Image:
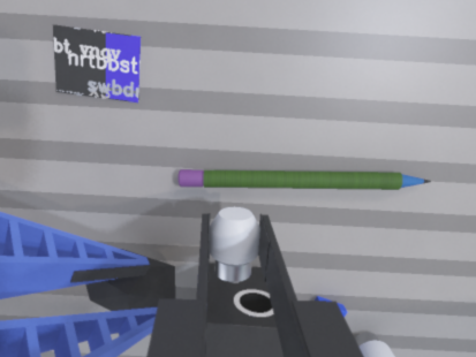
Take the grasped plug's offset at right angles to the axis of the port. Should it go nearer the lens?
No
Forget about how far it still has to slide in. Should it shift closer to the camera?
No
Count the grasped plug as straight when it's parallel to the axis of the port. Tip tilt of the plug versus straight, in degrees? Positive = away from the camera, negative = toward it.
+3°
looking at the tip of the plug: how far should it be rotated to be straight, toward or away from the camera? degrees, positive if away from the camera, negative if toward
-3°
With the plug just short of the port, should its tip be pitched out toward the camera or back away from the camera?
Out toward the camera
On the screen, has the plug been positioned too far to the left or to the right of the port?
It has been positioned too far to the left.
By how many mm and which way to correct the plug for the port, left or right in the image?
14 mm right
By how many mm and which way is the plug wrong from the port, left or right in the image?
14 mm left
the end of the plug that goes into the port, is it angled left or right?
right
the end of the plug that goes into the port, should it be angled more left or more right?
left
